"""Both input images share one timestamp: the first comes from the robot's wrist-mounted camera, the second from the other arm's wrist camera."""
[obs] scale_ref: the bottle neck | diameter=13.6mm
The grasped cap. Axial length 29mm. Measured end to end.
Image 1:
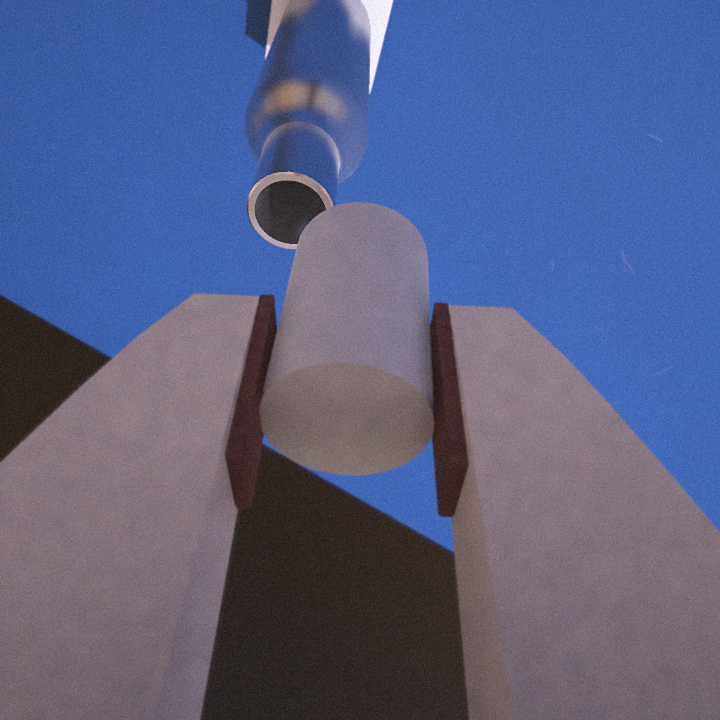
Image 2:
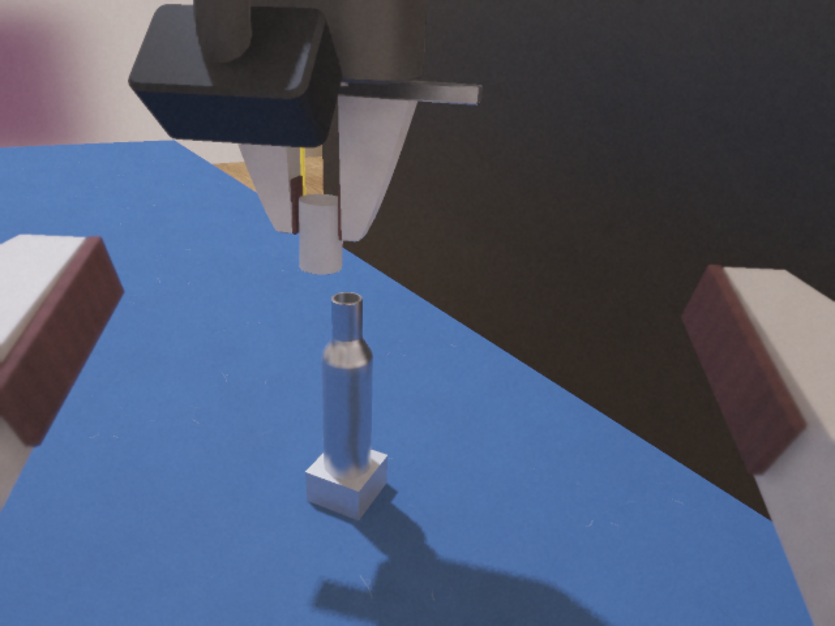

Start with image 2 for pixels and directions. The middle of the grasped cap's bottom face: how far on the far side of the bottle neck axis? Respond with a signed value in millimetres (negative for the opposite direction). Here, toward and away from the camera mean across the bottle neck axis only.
2.6
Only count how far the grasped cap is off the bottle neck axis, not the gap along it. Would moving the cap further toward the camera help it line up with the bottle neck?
Yes
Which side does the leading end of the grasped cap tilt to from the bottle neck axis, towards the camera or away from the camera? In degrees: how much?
1° away
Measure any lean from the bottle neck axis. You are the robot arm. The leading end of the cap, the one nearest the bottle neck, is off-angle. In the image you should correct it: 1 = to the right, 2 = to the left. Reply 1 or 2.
1
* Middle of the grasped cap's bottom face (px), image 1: [361, 259]
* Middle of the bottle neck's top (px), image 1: [290, 213]
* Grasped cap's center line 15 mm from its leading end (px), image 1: [354, 333]
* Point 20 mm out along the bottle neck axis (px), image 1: [274, 294]
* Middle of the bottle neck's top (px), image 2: [347, 297]
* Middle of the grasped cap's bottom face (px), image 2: [320, 266]
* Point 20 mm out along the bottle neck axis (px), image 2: [346, 254]
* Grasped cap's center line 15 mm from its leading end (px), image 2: [321, 233]
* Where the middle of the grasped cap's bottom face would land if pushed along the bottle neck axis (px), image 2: [321, 295]
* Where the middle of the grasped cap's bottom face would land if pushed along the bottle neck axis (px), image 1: [363, 208]
